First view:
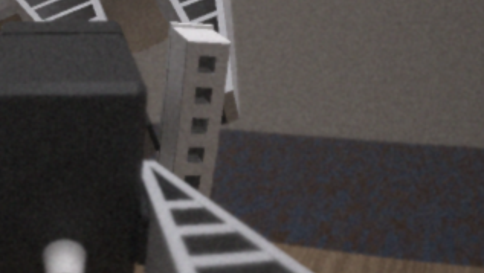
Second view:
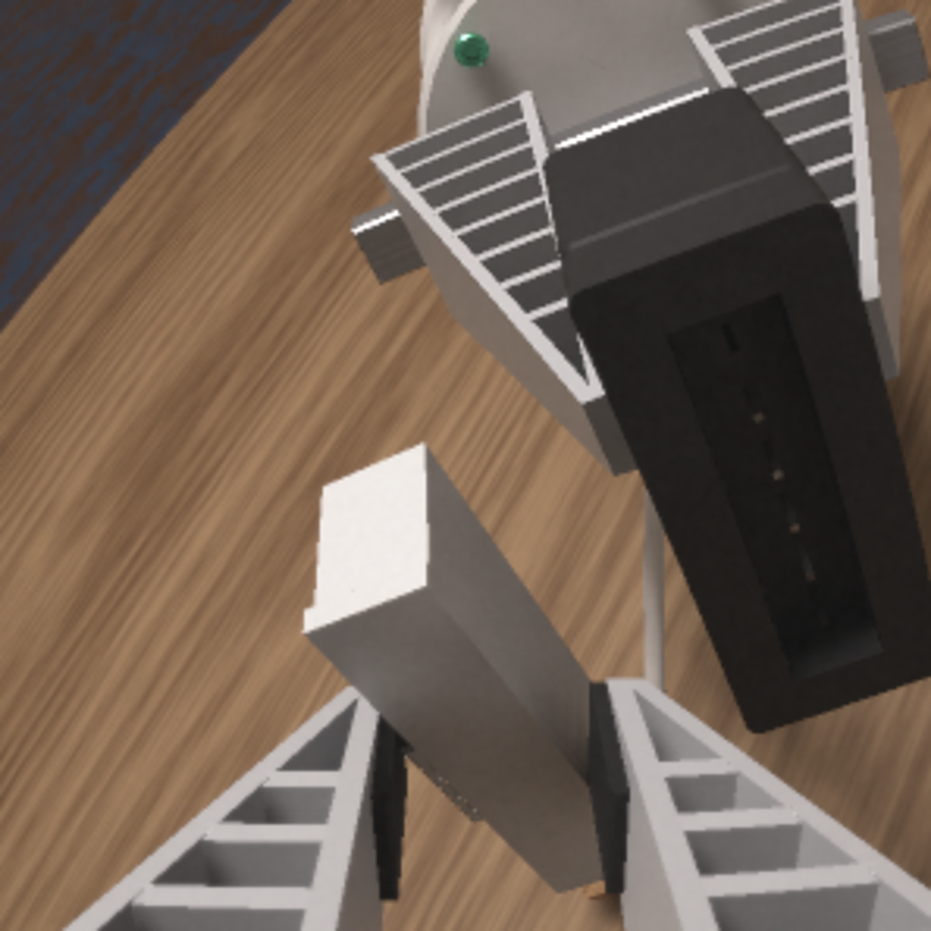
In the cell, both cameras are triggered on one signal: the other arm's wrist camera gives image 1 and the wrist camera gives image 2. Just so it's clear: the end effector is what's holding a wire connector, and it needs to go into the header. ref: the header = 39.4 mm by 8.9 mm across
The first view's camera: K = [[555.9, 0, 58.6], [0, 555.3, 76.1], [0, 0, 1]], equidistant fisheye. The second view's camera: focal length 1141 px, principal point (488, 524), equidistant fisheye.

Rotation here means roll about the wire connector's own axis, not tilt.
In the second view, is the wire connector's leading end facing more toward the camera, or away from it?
Away
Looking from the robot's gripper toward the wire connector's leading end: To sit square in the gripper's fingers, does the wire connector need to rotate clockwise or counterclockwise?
Clockwise
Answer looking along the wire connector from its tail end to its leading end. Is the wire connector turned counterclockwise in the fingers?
Yes
